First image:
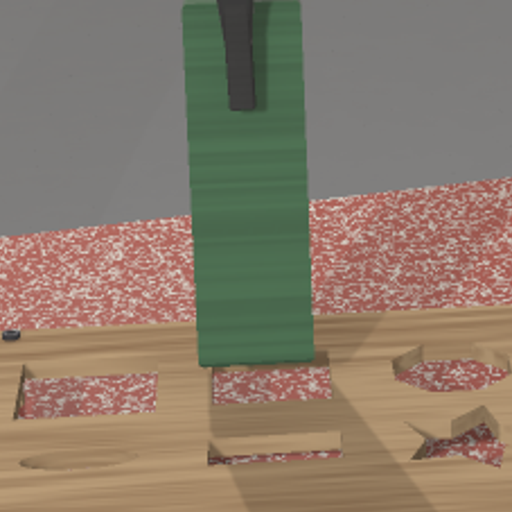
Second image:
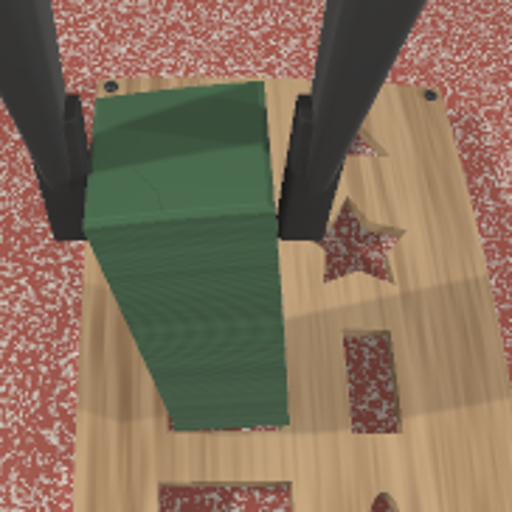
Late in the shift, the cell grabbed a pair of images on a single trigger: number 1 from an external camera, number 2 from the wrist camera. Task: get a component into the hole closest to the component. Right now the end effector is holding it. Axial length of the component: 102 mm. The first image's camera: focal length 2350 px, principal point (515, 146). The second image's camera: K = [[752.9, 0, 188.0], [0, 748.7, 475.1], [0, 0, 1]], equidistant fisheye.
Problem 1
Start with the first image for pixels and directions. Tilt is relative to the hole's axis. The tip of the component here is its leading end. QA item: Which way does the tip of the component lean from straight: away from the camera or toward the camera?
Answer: The tip leans 8° toward the camera.
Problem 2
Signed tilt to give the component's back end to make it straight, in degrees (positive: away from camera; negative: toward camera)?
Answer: -8°
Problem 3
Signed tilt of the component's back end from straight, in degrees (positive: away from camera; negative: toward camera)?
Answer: +8°
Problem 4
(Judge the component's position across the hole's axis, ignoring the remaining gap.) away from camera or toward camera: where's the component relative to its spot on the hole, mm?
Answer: toward camera, 2.4 mm
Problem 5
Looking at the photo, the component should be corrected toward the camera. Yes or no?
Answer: No
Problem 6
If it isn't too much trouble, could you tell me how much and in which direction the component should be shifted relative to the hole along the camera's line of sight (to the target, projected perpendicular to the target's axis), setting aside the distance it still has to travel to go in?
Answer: 2.4 mm away from the camera
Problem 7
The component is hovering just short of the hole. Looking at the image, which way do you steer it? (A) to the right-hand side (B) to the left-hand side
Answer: A
